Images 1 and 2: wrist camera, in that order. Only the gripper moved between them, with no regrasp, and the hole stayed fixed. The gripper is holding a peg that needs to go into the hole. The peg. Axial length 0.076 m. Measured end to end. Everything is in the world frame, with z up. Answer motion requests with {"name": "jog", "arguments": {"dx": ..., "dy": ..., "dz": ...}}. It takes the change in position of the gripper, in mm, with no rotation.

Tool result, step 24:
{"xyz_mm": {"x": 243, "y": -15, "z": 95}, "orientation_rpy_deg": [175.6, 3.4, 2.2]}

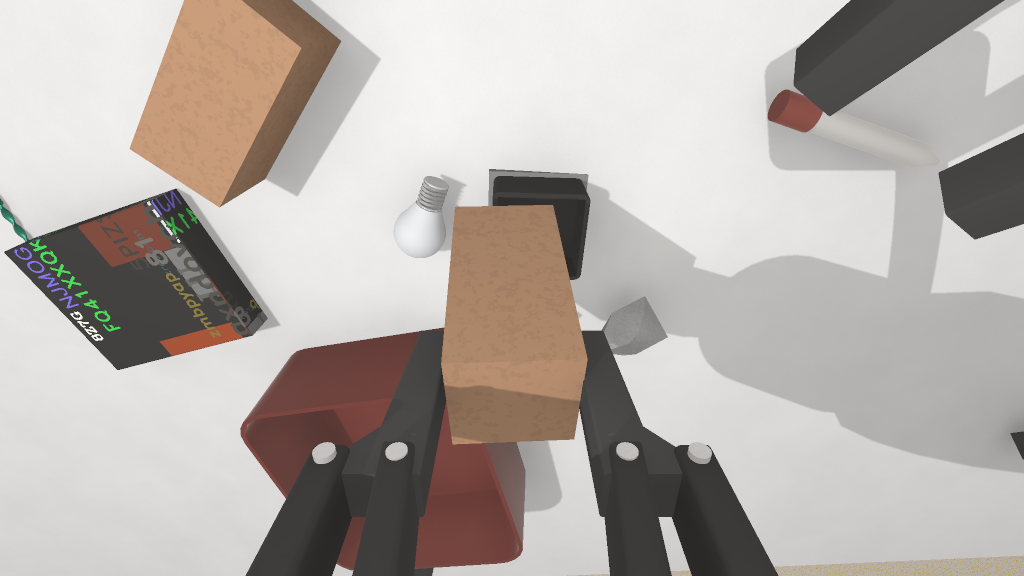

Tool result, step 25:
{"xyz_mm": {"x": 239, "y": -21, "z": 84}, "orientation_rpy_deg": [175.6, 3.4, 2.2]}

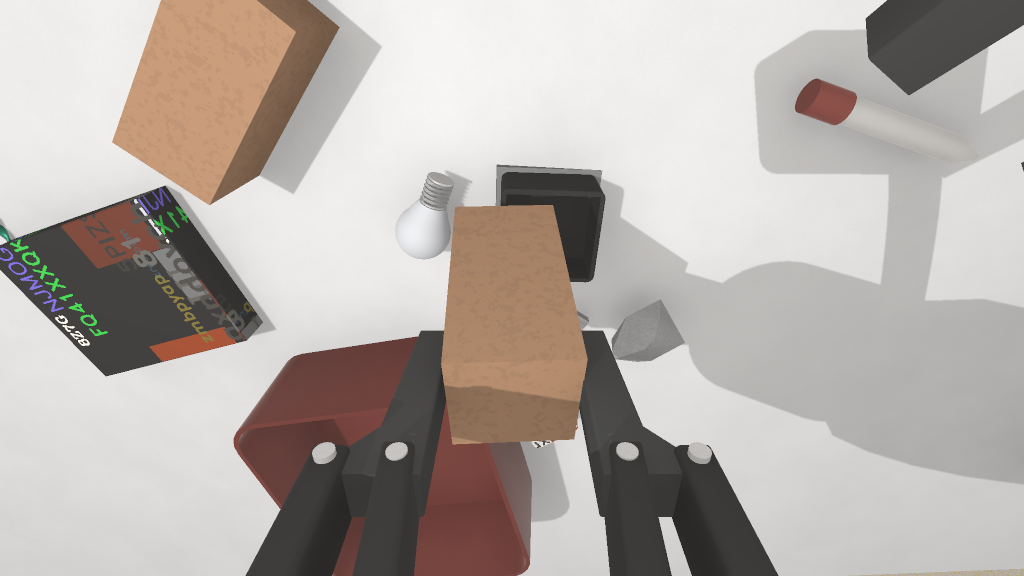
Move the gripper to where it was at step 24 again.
{"name": "jog", "arguments": {"dx": 4, "dy": 6, "dz": 11}}
